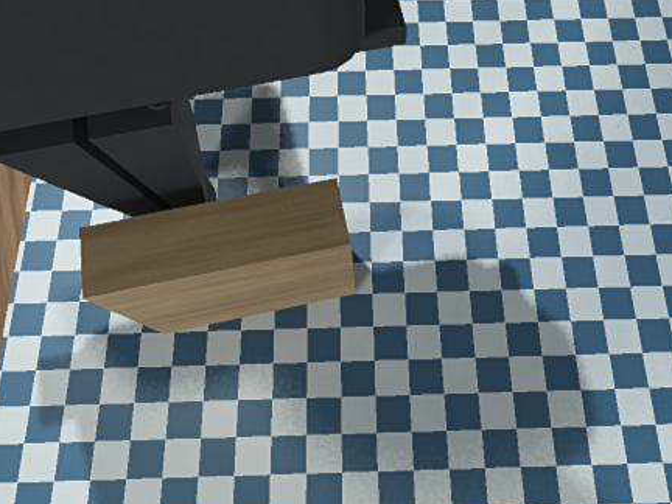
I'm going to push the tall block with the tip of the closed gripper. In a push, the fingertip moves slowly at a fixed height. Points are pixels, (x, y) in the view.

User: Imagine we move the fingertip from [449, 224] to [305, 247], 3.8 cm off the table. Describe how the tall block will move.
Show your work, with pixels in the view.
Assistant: In the view, it goes mostly left.
The center of mass is at [239, 265]. Projected to the push's height, it's at [233, 259].
The push's line passes through the center of mass.
Pushing left, through the center of mass, slides it with almost no turn.
Answer: It slides along with almost no turn.
